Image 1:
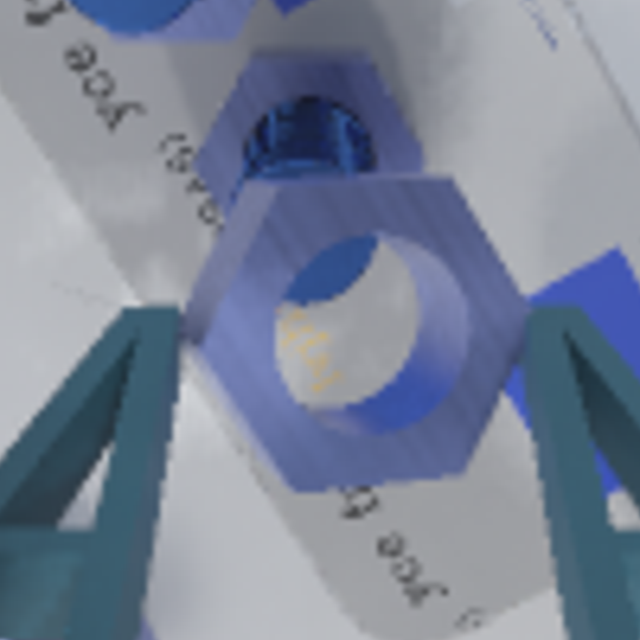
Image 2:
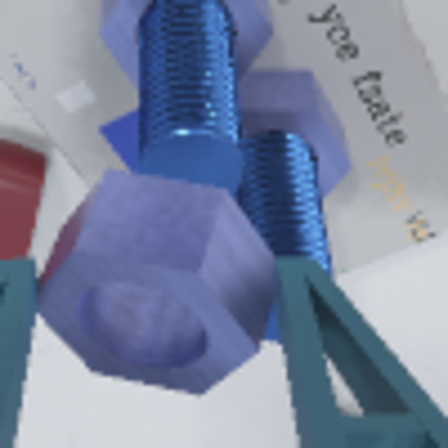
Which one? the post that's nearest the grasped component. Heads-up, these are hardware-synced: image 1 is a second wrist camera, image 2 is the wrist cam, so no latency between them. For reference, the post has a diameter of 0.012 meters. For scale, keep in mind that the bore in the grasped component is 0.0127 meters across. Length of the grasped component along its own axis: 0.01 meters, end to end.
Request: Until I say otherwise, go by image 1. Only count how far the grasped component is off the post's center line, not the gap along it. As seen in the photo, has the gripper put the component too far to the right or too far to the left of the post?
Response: It has put it too far to the right.
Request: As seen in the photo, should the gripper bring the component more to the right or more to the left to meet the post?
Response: It should bring it more to the left.
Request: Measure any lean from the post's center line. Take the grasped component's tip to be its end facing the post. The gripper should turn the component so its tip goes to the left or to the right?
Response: So the tip goes to the right.
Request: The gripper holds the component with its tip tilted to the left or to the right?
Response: The tip is tilted to the left.
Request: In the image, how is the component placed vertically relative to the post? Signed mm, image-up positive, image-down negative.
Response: -2.3 mm
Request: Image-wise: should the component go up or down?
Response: Up
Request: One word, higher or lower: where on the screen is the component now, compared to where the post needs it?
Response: lower
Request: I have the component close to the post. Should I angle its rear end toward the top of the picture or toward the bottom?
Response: Bottom
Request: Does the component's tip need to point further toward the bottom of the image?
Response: No
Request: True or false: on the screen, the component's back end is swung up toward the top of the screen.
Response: True
